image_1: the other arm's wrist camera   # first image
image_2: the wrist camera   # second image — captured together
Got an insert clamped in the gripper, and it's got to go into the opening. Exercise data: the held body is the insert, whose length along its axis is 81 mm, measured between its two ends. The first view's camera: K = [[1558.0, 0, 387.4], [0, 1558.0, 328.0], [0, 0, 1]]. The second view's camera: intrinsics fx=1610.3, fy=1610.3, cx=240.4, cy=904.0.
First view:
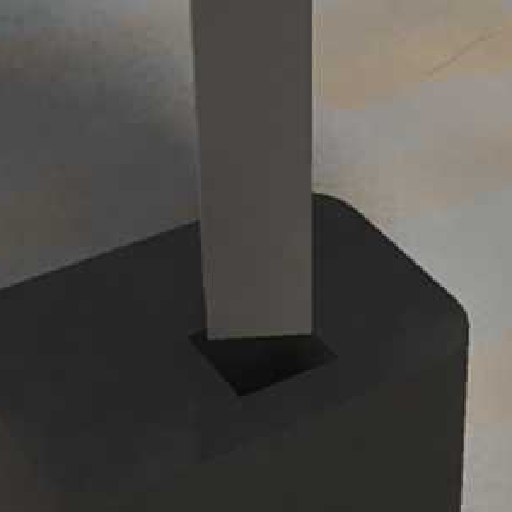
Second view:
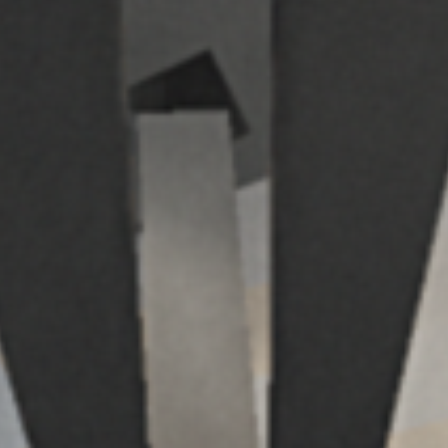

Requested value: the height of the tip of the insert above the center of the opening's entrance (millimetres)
5 mm
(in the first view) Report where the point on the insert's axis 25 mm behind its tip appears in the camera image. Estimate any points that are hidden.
(249, 27)
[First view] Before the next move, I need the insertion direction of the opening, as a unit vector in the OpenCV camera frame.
[0.00, 0.78, 0.63]
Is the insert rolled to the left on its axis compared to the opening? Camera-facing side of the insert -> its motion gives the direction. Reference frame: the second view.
No
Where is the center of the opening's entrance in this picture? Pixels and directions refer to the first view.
(262, 347)
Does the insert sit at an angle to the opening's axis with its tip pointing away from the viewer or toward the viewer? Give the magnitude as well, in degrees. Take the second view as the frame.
Away, 1°
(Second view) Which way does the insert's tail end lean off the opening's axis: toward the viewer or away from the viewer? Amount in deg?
Toward, 1°
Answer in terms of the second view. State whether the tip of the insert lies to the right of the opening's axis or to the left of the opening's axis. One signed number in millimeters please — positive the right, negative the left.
0
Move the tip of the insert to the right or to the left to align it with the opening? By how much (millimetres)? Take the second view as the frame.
0 mm
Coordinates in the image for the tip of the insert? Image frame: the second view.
(184, 154)
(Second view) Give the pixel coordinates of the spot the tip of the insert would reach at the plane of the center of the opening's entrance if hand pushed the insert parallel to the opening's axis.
(183, 120)
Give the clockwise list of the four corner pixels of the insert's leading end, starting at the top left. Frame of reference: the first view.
(203, 279), (301, 273), (311, 333), (207, 339)
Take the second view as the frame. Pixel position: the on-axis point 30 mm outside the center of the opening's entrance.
(191, 325)
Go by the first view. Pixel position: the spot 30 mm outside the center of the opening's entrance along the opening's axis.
(243, 27)
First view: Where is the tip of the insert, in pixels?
(256, 305)
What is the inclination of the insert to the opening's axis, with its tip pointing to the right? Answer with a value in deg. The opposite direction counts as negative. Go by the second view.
-2
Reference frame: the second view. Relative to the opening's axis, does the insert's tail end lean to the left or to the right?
Right
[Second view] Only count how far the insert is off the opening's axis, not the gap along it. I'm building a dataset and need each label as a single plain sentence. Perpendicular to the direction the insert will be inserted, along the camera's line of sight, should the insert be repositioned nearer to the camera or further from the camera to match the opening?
It should be repositioned nearer to the camera.
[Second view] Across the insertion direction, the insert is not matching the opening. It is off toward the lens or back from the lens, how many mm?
Back from the lens, 1 mm.
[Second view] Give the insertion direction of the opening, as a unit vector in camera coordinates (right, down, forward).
[-0.03, -0.86, 0.51]
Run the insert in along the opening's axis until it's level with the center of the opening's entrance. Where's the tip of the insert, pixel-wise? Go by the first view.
(259, 353)
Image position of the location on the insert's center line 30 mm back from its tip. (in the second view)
(199, 368)
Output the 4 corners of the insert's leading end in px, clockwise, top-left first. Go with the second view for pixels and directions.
(137, 114), (227, 110), (228, 192), (142, 195)
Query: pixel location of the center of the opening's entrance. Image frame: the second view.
(186, 112)
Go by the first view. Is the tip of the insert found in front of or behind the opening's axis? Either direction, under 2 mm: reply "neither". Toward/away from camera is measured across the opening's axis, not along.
neither
